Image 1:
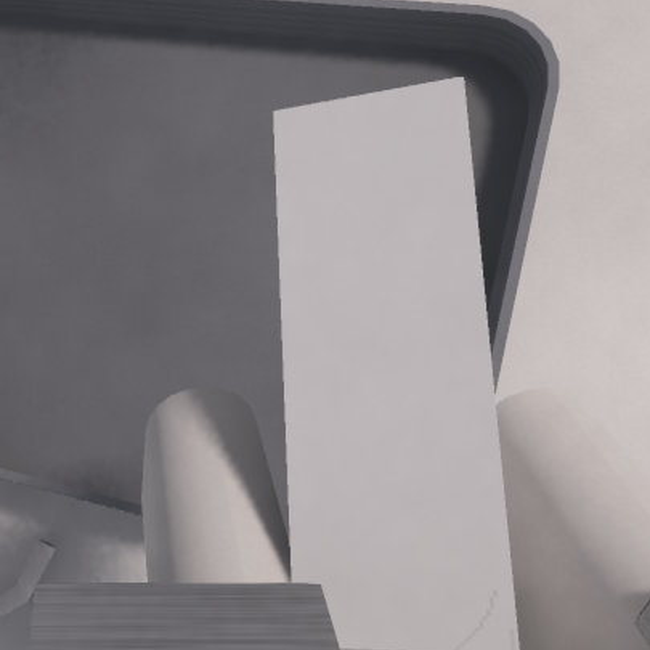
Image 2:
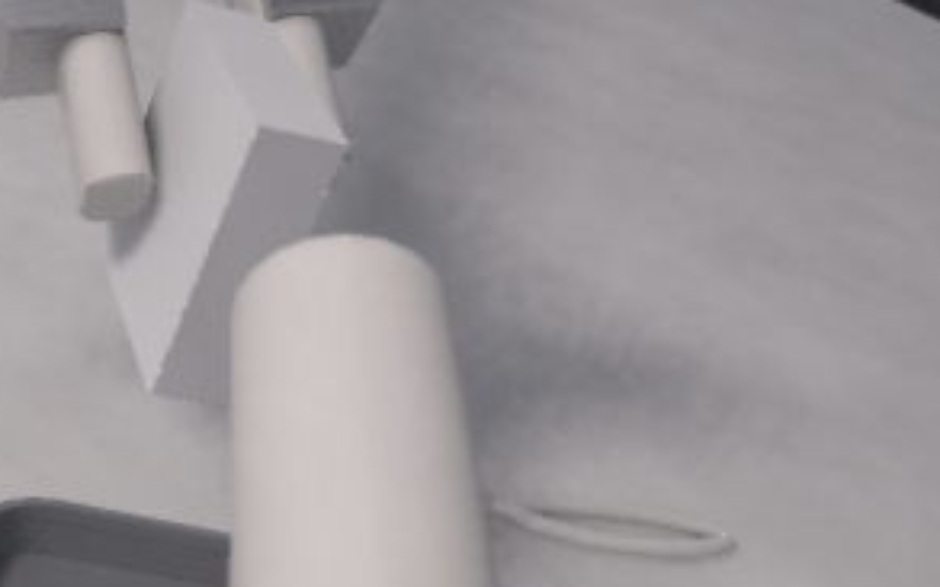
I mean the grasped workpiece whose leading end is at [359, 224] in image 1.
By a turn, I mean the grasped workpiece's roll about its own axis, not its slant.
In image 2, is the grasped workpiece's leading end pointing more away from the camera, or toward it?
toward
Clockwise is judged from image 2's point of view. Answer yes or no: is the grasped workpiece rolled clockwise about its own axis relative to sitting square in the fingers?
yes
